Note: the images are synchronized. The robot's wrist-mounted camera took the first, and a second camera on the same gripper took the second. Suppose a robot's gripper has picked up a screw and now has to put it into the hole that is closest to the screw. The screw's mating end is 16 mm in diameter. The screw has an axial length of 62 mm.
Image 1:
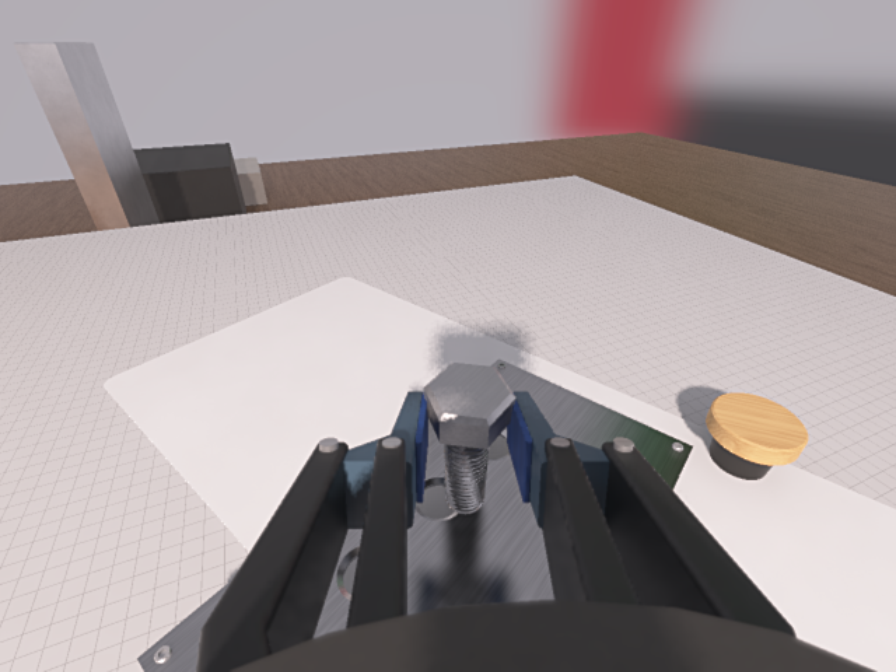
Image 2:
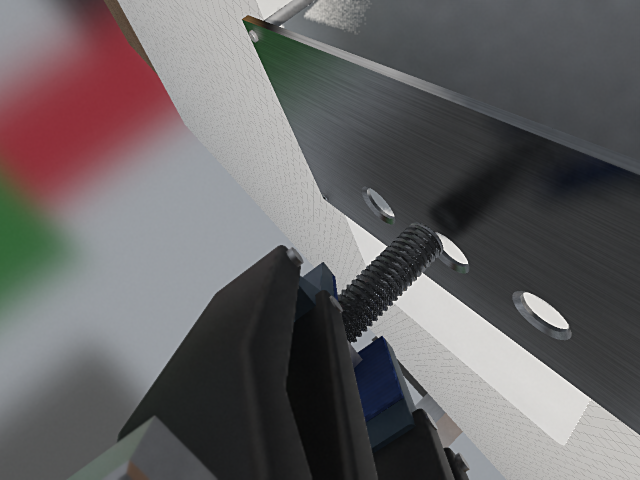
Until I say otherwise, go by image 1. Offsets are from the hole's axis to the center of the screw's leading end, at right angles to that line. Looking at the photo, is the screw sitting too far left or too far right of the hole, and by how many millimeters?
Too far right, 11 mm
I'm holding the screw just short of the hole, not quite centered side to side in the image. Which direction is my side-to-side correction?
Leftward.
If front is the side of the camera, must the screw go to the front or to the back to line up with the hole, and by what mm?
To the back, 2 mm.
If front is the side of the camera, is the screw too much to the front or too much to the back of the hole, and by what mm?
Too much to the front, 2 mm.
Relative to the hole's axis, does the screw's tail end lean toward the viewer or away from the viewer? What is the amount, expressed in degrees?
6.5° toward
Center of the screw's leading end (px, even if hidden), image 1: (464, 496)
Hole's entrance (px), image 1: (438, 498)
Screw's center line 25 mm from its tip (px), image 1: (466, 459)
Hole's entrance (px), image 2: (447, 252)
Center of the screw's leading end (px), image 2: (426, 238)
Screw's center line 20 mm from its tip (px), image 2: (390, 274)
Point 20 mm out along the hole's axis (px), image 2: (409, 287)
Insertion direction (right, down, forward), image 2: [0.75, -0.64, 0.19]
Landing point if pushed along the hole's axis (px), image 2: (434, 231)
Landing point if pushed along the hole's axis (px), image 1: (464, 502)
